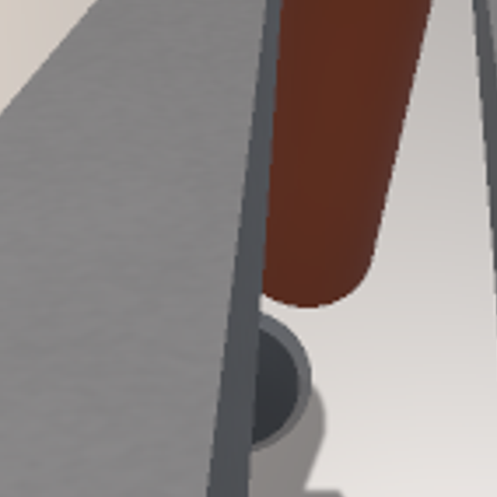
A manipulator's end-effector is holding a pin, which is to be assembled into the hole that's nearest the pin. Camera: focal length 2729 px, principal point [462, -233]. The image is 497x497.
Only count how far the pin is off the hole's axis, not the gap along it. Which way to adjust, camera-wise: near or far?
Near.

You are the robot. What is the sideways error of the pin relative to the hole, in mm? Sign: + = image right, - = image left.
+4.7 mm

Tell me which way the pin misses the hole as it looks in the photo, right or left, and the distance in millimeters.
Right, 4.7 millimeters

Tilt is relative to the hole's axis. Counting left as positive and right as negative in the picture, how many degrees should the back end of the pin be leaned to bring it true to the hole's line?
3°
